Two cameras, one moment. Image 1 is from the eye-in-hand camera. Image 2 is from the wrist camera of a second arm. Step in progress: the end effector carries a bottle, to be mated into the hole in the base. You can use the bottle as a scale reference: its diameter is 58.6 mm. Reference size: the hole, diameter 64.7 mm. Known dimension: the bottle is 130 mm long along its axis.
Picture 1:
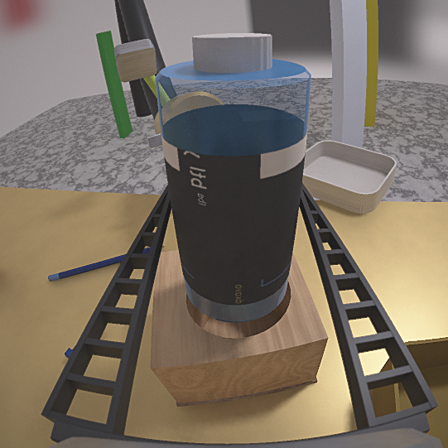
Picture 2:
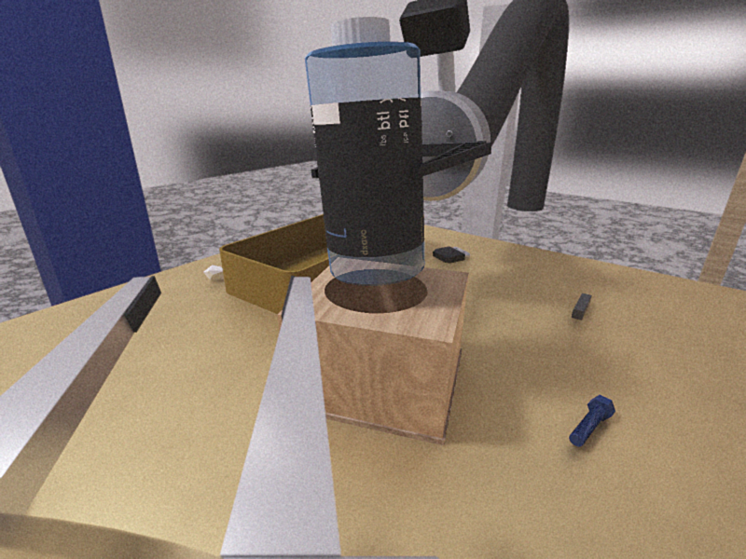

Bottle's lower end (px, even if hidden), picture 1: (236, 282)
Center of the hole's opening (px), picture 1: (238, 293)
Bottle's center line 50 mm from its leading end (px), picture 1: (235, 214)
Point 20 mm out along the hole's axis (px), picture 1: (234, 271)
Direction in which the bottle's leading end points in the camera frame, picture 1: [0.03, 0.86, 0.51]
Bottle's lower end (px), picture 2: (377, 268)
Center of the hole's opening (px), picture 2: (375, 288)
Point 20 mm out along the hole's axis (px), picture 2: (376, 259)
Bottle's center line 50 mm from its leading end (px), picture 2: (371, 187)
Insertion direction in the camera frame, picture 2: [-0.01, 0.90, 0.43]
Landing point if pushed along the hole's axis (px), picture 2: (377, 287)
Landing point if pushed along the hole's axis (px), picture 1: (238, 295)

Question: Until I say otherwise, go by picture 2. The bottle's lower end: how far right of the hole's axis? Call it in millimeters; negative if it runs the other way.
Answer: 1

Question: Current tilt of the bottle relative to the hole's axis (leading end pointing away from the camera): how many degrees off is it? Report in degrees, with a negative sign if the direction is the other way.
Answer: -2

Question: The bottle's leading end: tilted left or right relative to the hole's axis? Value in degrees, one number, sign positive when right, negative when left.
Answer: 5

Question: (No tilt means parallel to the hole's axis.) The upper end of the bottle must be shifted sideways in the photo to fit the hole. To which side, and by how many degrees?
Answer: Right, 5°

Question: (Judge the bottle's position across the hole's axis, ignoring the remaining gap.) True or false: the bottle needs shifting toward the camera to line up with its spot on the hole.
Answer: True

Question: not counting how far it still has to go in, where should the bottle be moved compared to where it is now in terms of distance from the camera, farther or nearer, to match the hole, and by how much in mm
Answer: nearer, 2 mm
